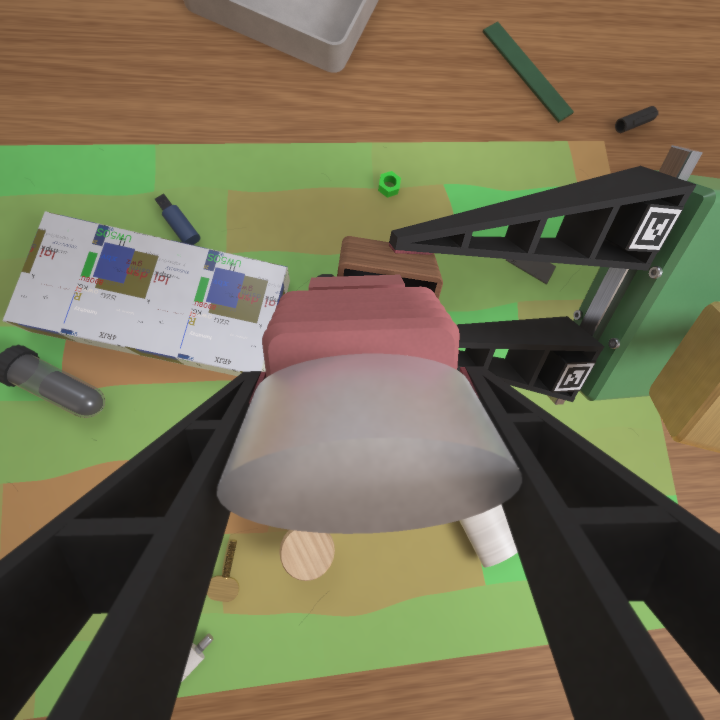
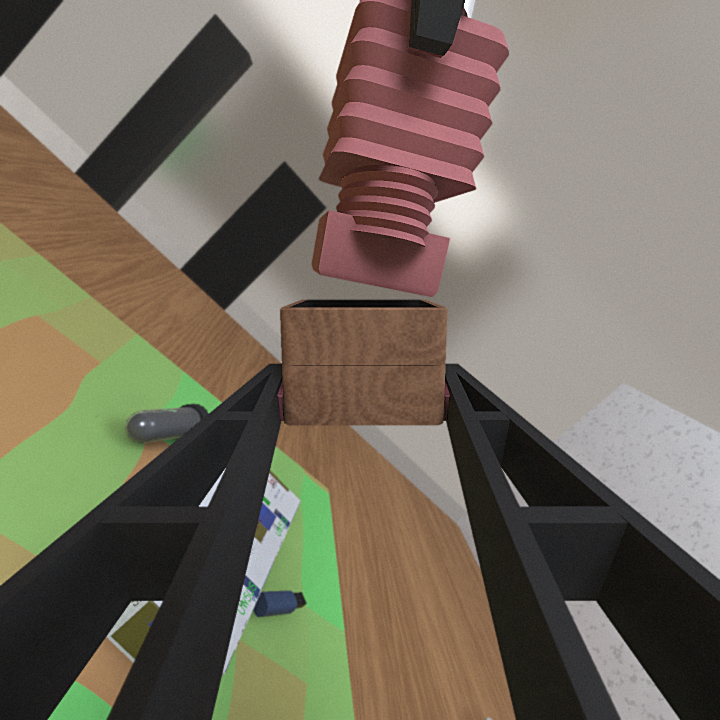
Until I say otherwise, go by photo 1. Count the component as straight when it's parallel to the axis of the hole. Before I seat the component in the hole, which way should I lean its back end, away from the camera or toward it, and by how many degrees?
Away from the camera, by 11 degrees.
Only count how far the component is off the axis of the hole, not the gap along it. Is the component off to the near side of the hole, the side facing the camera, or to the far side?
near
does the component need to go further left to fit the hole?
no
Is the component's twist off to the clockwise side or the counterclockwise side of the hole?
counterclockwise
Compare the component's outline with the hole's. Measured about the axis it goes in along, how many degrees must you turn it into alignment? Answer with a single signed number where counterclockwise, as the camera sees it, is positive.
-10 degrees
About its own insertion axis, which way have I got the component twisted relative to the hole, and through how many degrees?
Counterclockwise, through 10 degrees.
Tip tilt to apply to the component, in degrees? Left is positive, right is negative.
-3°
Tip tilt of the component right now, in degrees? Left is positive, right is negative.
+3°
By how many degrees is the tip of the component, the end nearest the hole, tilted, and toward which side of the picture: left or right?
3° to the left
